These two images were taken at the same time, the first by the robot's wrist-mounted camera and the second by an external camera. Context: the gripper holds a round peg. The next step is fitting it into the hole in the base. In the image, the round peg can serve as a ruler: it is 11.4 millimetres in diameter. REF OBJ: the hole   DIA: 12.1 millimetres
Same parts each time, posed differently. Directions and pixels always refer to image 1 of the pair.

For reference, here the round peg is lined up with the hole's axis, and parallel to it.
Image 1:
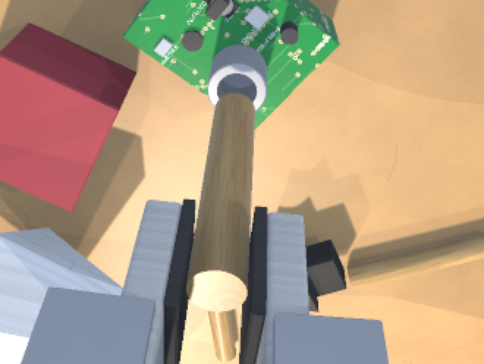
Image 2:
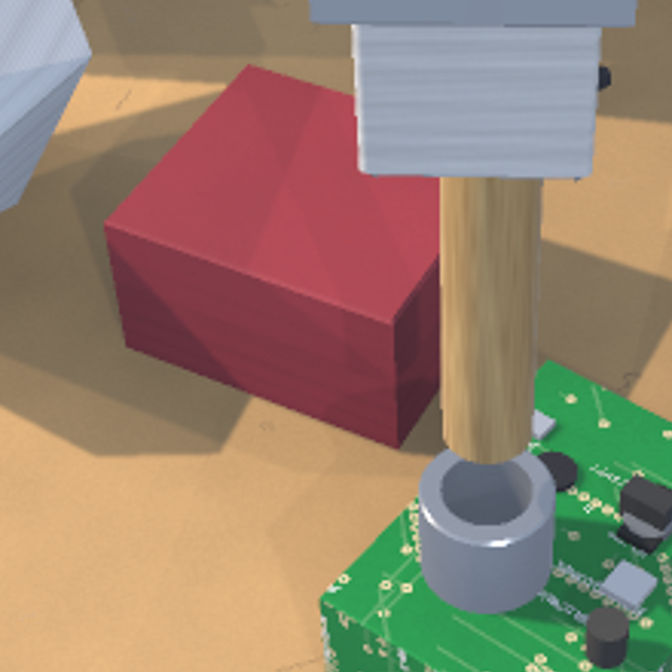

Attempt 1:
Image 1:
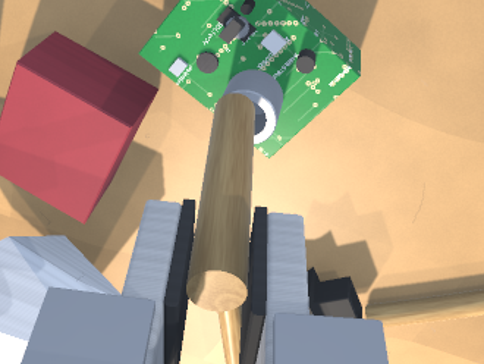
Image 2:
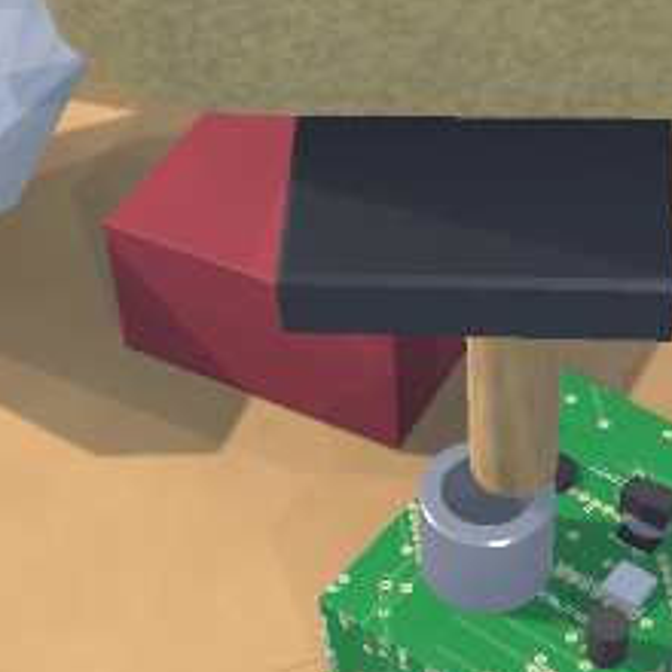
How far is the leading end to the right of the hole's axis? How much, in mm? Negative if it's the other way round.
-4
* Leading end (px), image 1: (234, 110)
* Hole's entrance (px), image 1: (245, 118)
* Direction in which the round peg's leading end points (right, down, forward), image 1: [0.06, -0.62, 0.78]

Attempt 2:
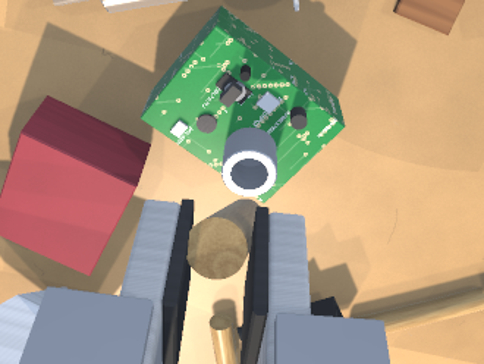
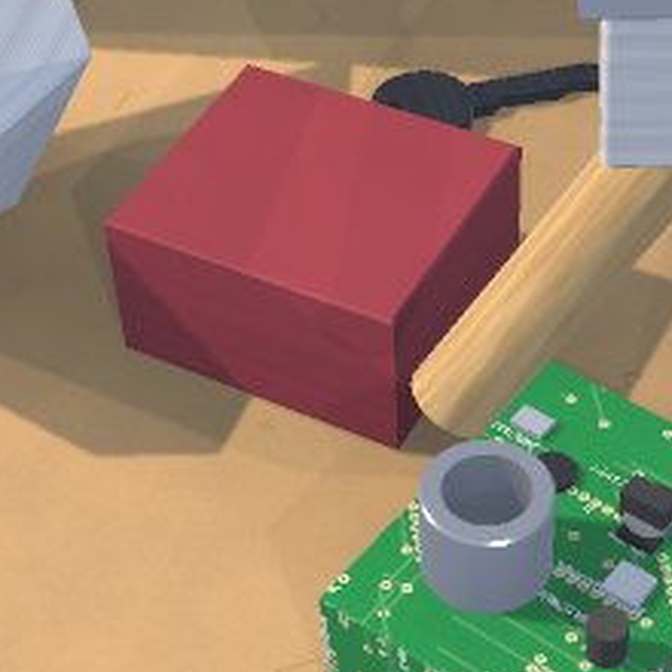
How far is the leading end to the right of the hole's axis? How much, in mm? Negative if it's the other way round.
-1
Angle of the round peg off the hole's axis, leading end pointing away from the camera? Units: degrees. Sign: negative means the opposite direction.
+33
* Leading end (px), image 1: (244, 217)
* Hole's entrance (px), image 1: (249, 174)
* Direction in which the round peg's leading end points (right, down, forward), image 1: [0.10, -0.05, 0.99]

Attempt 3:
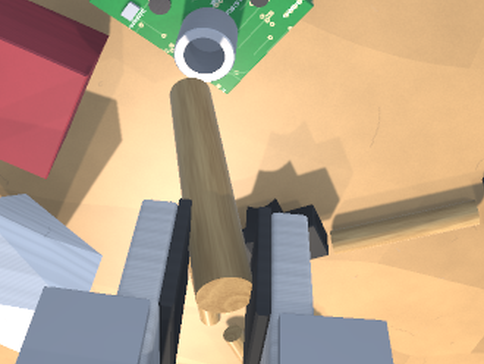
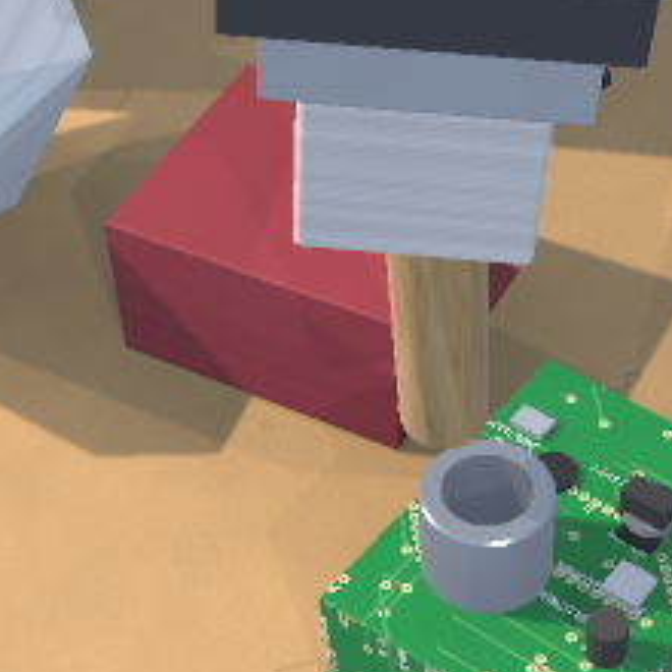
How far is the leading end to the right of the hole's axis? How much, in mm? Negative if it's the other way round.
-1
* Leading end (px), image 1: (190, 94)
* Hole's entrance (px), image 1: (204, 56)
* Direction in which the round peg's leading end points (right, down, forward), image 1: [-0.15, -0.69, 0.71]

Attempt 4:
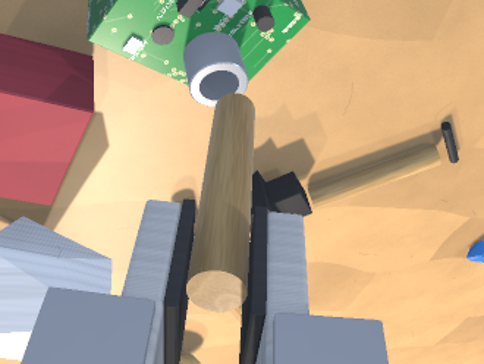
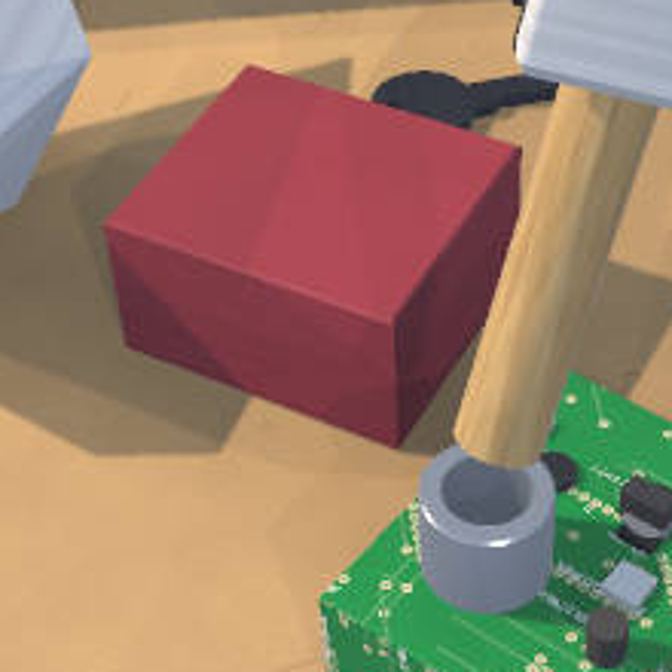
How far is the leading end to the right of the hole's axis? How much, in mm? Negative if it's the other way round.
+3
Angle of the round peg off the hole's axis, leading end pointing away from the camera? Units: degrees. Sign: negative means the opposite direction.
+18
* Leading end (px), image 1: (234, 110)
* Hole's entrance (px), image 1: (219, 85)
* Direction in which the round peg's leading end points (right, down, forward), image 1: [0.06, -0.62, 0.78]
